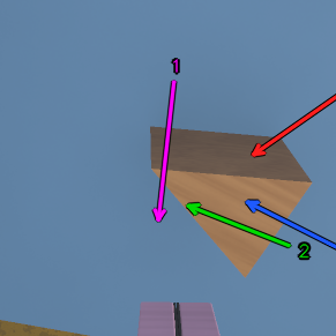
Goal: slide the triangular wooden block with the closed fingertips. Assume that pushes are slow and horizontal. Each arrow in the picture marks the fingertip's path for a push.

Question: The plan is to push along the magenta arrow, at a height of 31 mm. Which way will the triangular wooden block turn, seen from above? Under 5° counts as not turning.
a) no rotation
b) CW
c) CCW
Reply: c
